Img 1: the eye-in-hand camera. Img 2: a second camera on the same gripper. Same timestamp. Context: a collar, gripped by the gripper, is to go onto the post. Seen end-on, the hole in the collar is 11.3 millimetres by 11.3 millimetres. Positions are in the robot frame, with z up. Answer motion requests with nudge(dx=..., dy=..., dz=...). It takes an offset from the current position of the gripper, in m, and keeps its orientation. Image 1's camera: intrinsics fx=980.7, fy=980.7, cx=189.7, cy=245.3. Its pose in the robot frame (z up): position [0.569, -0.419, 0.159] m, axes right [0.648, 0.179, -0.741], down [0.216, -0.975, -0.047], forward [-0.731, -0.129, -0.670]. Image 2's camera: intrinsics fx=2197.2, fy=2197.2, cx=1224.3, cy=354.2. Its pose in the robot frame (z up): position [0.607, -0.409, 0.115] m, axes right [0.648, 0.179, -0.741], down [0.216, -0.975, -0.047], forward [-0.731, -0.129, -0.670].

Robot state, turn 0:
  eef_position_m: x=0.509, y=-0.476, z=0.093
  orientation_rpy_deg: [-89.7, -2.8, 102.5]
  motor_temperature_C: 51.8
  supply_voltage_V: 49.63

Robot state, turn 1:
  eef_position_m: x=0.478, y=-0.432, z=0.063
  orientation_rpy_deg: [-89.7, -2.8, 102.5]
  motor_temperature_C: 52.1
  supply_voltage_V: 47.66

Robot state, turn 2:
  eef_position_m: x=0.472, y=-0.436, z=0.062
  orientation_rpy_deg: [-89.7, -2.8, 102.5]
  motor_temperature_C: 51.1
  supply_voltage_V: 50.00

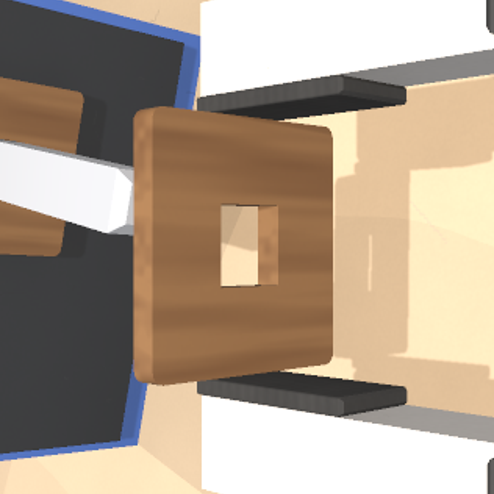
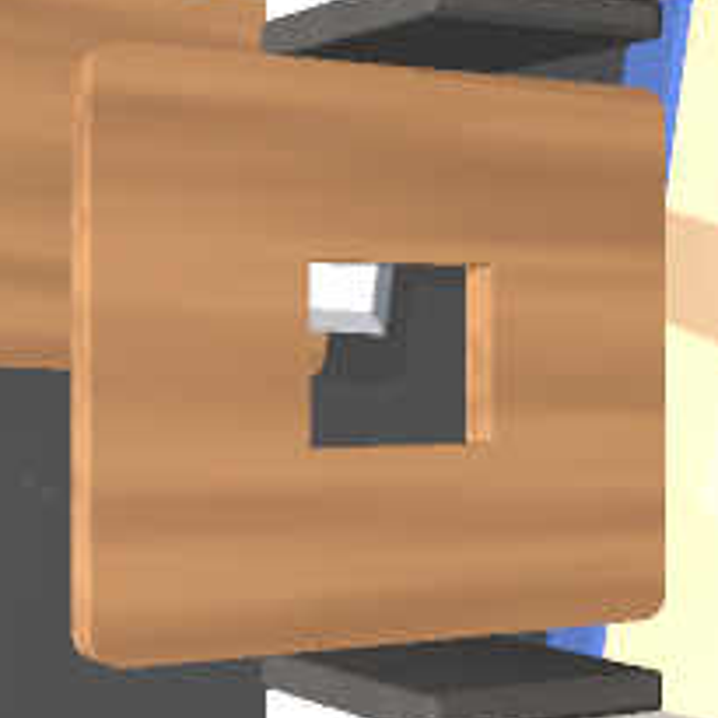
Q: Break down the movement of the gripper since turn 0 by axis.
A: x=-0.037, y=0.040, z=-0.031

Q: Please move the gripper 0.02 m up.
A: nudge(dx=0.000, dy=0.000, dz=0.020)

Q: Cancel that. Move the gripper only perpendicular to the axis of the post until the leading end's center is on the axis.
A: nudge(dx=0.000, dy=0.002, dz=-0.007)
